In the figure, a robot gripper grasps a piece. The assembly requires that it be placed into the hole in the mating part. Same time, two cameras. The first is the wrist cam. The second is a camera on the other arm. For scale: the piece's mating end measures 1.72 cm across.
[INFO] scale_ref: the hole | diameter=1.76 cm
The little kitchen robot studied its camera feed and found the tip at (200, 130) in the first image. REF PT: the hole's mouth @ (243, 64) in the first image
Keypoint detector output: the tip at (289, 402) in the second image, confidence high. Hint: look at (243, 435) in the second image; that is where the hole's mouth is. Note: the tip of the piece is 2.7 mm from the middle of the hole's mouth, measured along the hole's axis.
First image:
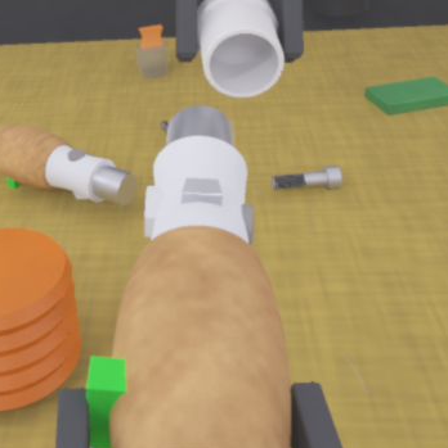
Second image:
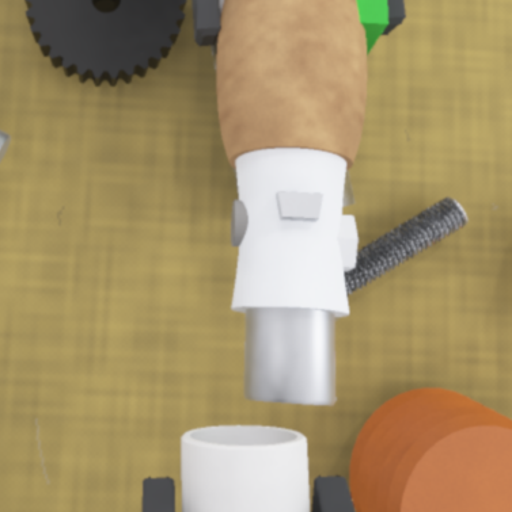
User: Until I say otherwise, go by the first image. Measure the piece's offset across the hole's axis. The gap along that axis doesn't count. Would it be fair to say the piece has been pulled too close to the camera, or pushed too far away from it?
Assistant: pushed
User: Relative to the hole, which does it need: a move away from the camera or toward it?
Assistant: toward
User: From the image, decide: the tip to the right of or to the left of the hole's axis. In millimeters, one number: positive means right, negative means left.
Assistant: -14
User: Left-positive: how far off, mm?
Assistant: 14 mm
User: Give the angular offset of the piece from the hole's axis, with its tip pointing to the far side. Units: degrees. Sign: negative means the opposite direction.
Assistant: -5
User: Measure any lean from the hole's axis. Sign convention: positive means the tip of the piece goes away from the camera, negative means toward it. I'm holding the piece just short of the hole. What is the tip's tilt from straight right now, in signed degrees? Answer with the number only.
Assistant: -5
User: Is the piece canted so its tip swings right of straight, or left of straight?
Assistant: Right
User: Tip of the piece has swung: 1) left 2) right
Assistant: 2
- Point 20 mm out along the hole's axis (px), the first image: (254, 104)
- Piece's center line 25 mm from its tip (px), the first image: (199, 196)
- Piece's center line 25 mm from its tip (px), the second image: (289, 267)
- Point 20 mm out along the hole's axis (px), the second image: (239, 309)
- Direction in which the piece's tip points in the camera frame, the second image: [-0.06, 0.94, -0.34]
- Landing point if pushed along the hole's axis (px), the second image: (289, 417)
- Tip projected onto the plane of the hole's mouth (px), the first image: (199, 124)
